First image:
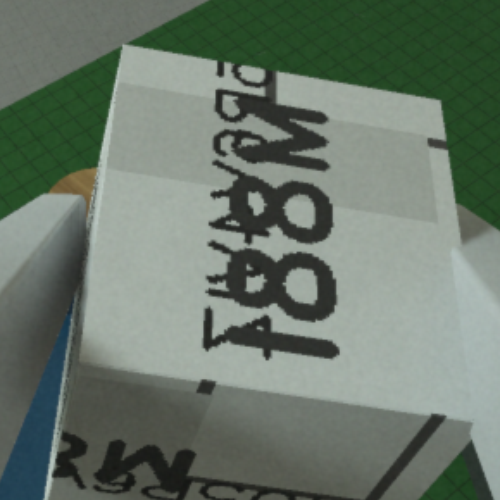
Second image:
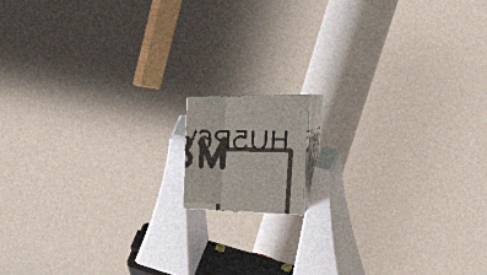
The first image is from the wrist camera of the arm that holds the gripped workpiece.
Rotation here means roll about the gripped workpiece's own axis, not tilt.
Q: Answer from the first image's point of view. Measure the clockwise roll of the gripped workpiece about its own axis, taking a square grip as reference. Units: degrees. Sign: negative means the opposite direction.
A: +13
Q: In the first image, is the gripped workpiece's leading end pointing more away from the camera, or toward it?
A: Away
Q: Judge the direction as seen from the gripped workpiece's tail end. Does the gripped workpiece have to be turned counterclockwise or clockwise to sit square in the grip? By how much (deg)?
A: Counterclockwise, 13°
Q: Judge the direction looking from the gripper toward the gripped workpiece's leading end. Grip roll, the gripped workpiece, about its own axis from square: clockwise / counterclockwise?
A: Clockwise
